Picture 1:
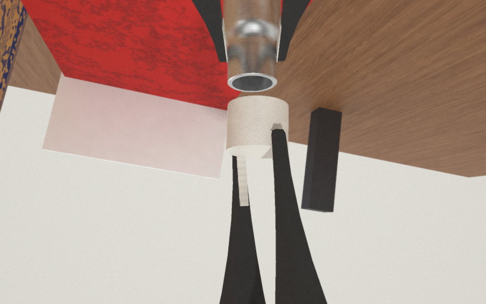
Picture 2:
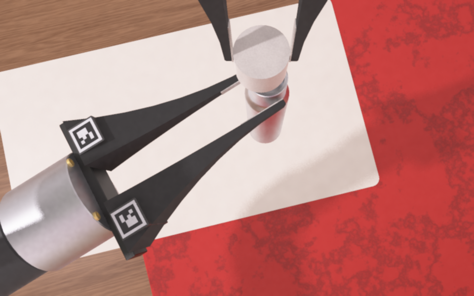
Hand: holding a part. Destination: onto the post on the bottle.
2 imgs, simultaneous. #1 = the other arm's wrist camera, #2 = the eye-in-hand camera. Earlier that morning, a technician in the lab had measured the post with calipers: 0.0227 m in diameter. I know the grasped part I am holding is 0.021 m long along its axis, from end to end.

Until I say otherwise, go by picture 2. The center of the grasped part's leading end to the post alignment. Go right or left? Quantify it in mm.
3.8 mm right

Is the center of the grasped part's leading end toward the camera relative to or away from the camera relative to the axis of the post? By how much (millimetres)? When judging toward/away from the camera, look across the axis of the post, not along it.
0.5 mm away

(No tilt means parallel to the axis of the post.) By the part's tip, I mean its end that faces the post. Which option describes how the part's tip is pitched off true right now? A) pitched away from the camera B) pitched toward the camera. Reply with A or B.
A

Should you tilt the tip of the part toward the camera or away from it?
toward
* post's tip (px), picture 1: [252, 83]
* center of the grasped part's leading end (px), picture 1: [258, 106]
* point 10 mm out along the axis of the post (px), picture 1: [252, 104]
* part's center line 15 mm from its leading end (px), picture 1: [257, 138]
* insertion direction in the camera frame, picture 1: [0.00, -0.98, 0.21]
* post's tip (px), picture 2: [267, 77]
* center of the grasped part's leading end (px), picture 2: [261, 68]
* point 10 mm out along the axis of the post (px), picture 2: [268, 70]
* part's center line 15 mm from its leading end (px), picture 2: [261, 56]
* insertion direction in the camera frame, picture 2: [0.07, 0.21, 0.98]
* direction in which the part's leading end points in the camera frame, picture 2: [0.06, 0.17, 0.98]
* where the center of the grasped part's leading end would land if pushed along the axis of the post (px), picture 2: [260, 76]
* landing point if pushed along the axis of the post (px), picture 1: [257, 81]

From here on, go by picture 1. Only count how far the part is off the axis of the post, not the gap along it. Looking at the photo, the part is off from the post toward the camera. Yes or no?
Yes

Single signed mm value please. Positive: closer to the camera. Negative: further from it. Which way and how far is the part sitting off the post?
2.9
